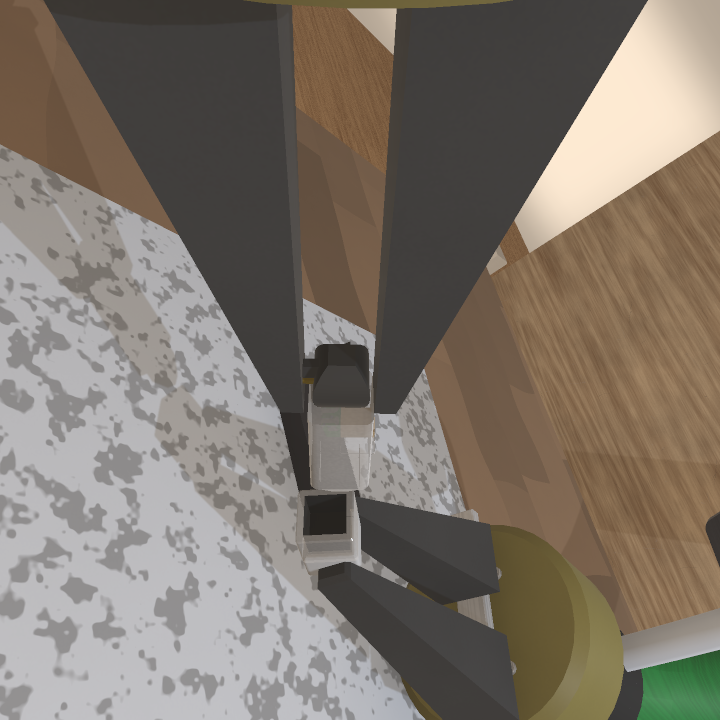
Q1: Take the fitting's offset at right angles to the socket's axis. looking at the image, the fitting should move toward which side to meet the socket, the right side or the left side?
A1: the left side

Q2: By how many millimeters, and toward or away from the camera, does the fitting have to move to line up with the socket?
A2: 6.2 mm toward the camera.

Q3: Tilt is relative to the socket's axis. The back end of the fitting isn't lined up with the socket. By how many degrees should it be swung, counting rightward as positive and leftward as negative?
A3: -7°

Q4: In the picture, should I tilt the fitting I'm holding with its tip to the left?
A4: No
